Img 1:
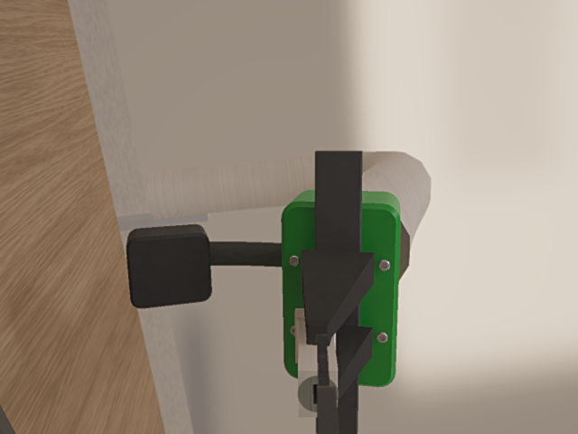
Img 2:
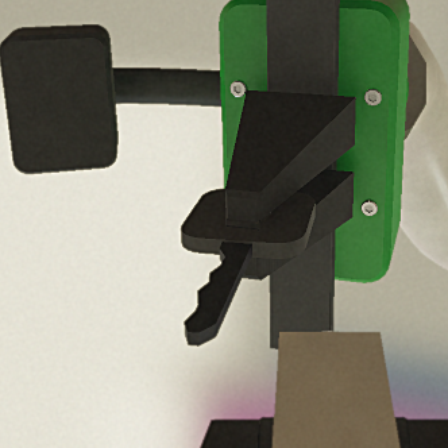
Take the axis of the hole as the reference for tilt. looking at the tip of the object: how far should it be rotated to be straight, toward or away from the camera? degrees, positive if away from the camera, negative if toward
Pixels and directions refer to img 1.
+8°

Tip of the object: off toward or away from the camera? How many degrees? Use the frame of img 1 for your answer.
Toward, 8°

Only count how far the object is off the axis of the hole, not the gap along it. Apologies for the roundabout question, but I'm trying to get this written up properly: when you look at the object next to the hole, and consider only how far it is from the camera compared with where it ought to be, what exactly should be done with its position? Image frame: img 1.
Move it farther from the camera

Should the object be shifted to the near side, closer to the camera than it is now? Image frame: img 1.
No

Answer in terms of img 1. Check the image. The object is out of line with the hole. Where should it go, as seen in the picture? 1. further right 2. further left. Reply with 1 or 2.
2

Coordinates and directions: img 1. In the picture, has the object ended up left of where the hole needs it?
No

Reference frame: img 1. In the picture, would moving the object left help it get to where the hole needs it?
Yes
